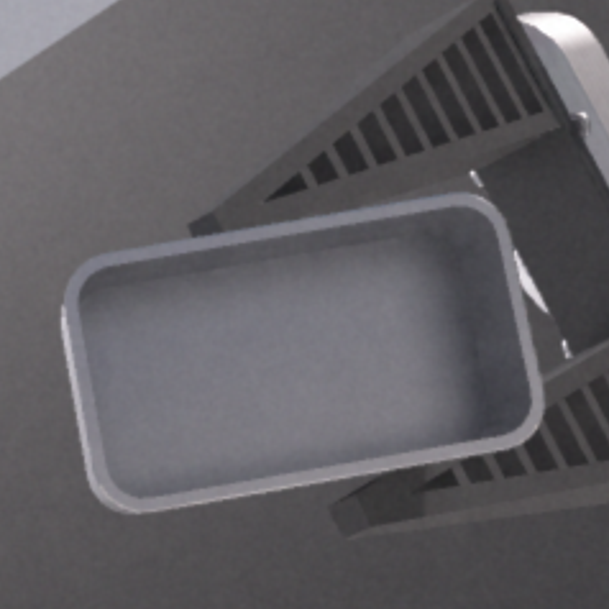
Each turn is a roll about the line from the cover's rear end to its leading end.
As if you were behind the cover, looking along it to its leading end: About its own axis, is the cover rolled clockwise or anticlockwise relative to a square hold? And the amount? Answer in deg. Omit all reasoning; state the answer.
16 degrees anticlockwise
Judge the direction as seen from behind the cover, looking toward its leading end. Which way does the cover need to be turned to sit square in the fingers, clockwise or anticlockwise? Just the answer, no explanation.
clockwise
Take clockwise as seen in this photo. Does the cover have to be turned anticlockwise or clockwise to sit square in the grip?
anticlockwise
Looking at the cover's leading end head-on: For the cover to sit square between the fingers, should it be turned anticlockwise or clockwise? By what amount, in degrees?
16 degrees anticlockwise
